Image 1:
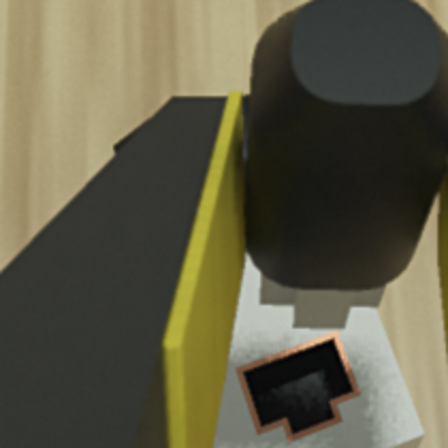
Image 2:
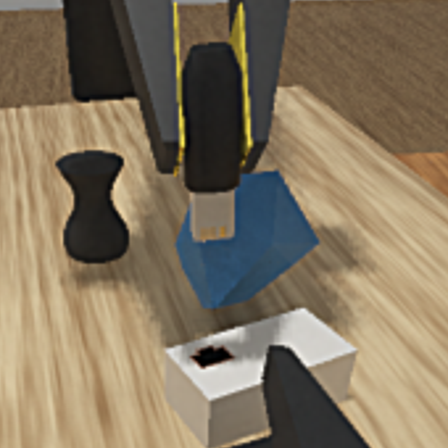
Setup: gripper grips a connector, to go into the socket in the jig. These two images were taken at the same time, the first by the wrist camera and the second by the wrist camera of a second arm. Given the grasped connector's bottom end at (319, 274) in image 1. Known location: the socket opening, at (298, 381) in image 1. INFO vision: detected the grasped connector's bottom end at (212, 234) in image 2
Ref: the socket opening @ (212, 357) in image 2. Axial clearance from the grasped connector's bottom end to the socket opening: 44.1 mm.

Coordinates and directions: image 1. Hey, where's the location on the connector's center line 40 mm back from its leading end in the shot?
(355, 100)

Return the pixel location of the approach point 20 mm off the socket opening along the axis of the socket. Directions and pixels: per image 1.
(298, 339)

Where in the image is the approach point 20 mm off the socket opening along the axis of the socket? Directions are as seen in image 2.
(215, 306)

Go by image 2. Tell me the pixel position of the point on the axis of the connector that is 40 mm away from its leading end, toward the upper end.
(211, 85)

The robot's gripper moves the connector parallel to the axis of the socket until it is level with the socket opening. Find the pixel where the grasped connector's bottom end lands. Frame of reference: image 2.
(206, 357)

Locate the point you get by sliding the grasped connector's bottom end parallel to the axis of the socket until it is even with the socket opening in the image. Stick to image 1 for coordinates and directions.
(314, 382)

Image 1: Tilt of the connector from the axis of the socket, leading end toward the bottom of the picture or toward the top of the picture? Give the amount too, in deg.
down, 1°

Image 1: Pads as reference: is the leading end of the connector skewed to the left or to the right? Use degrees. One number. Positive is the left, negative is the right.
5

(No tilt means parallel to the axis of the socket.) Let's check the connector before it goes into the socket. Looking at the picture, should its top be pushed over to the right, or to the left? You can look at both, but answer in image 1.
Left

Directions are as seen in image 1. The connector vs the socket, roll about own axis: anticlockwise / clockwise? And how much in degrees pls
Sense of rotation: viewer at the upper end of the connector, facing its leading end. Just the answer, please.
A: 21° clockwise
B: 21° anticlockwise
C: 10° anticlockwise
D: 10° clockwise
A

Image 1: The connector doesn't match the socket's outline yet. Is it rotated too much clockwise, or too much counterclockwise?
It's rotated too much clockwise.
